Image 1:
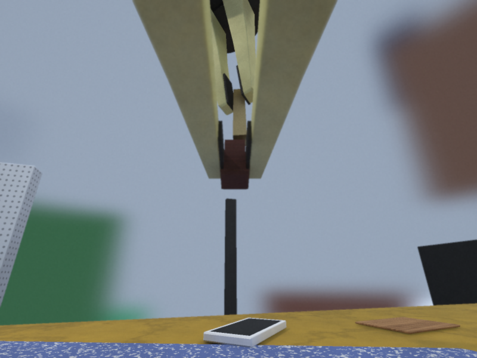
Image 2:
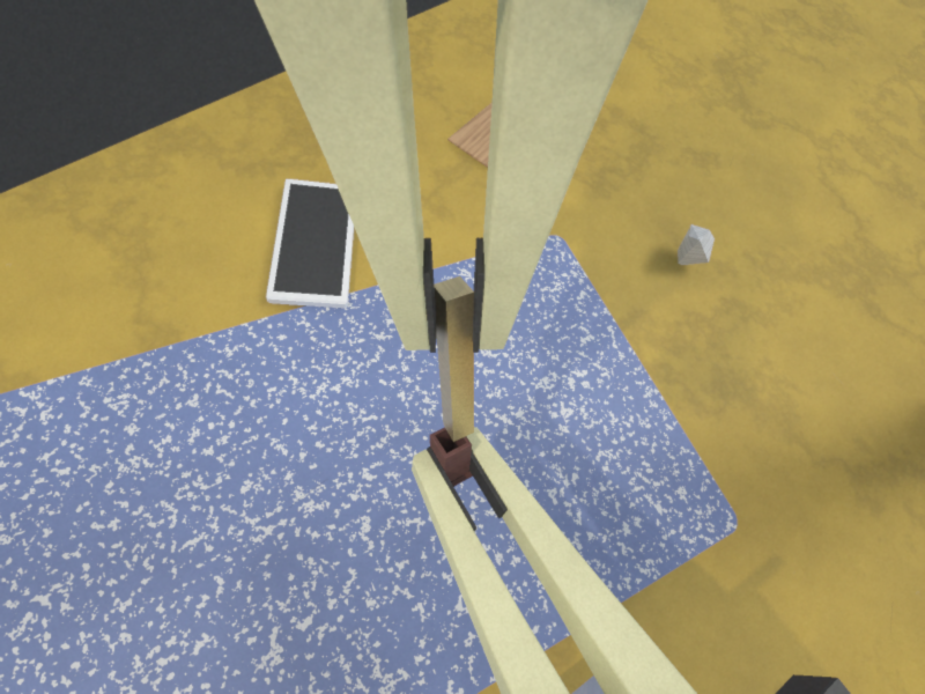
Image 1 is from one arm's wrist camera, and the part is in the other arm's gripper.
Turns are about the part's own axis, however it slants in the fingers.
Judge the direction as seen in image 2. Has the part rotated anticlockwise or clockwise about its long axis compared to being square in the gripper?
anticlockwise
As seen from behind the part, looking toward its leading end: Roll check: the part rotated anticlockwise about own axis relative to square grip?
yes
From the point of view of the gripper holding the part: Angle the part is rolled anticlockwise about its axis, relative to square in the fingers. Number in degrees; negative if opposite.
+26
